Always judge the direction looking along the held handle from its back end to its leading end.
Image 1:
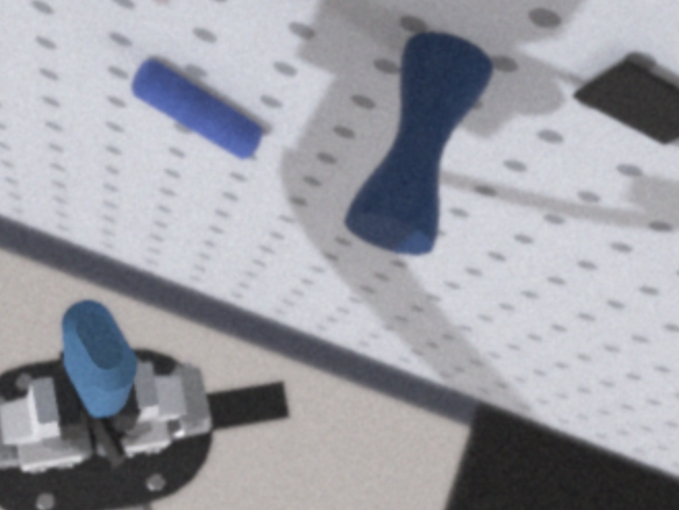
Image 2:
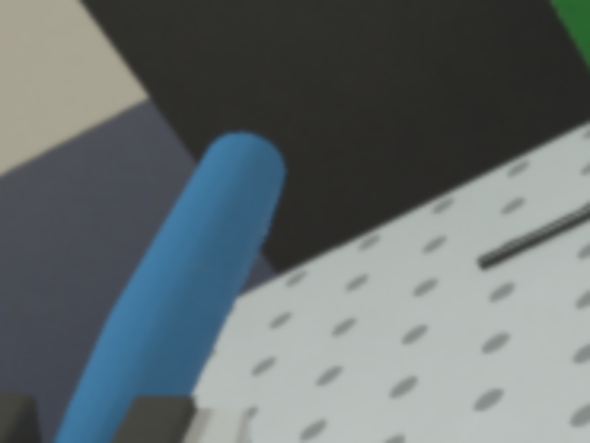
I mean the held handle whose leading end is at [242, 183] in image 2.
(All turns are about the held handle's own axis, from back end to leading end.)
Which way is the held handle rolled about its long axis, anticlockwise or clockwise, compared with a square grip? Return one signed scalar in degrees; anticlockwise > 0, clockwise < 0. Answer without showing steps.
-20
